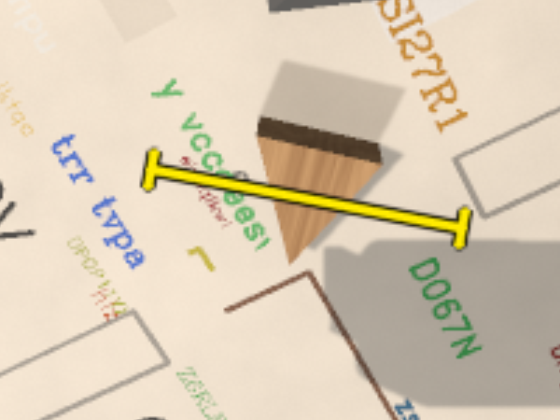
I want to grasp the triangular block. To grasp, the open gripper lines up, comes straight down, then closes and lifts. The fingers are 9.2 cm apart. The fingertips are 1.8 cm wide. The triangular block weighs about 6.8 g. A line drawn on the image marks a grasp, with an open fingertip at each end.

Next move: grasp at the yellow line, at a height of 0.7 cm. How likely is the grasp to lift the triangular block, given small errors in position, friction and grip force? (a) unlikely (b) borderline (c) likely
c
